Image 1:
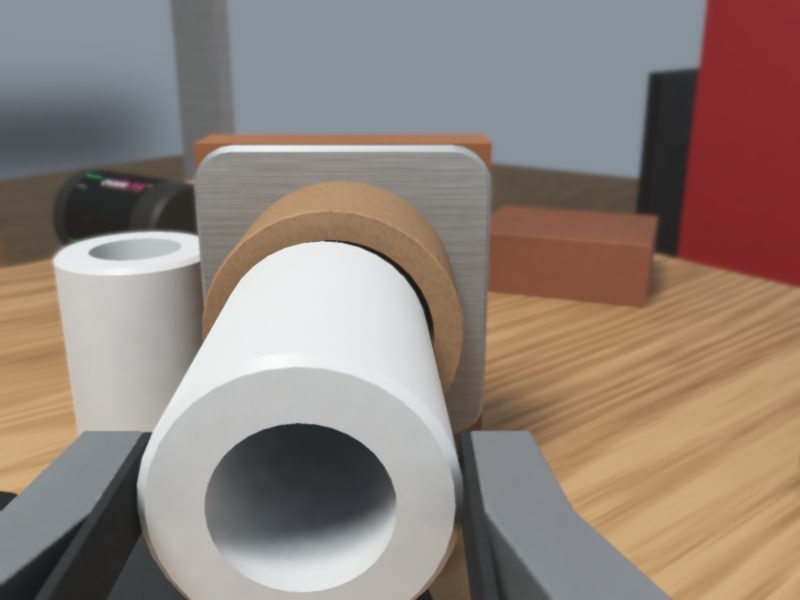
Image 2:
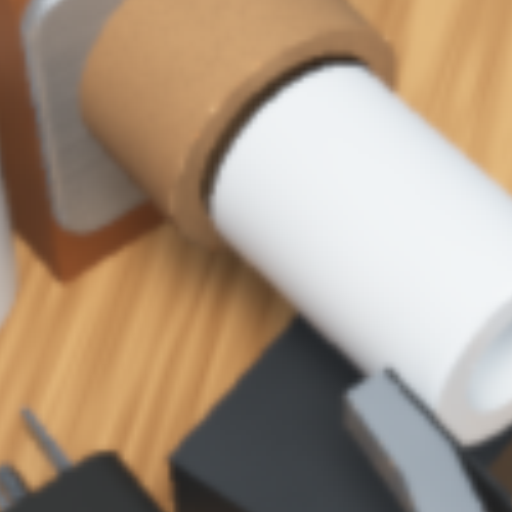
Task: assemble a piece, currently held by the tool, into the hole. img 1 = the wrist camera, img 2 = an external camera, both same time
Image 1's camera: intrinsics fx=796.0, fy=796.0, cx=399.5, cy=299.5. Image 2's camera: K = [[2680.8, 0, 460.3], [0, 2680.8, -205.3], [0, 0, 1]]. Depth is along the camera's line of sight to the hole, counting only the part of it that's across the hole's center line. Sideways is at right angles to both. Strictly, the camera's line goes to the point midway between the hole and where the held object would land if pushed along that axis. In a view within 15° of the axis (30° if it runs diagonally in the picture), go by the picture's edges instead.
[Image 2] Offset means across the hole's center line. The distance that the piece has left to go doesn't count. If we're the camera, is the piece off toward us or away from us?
toward us
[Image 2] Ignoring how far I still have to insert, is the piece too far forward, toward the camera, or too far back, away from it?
It's too far forward.
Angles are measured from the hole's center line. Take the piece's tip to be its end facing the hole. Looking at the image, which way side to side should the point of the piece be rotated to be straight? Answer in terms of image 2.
Right
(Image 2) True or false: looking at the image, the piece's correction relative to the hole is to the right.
True
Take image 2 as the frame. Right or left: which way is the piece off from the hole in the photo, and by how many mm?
Left, 0.7 mm
